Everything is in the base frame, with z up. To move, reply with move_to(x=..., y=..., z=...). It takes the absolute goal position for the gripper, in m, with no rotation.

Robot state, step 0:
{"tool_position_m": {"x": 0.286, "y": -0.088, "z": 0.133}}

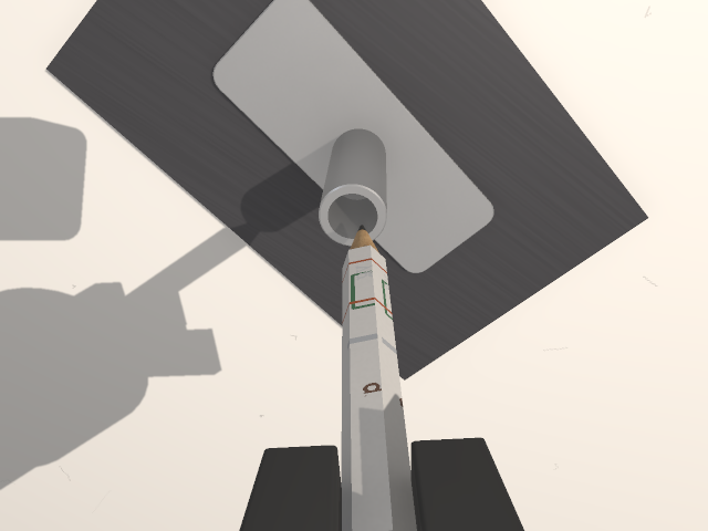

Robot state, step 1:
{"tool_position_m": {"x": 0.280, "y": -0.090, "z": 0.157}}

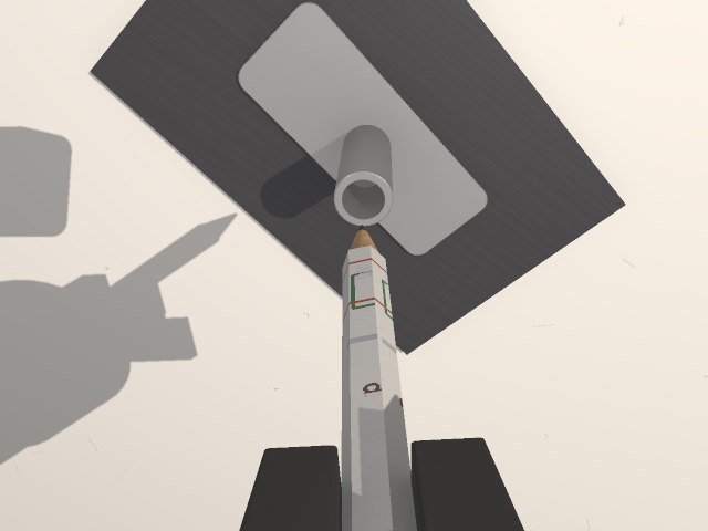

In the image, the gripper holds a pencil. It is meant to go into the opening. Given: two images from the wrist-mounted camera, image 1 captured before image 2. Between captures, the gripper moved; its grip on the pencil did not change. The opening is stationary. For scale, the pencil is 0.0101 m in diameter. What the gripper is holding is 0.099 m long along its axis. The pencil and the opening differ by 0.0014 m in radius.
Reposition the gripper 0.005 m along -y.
move_to(x=0.280, y=-0.095, z=0.157)

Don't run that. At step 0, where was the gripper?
{"x": 0.286, "y": -0.088, "z": 0.133}
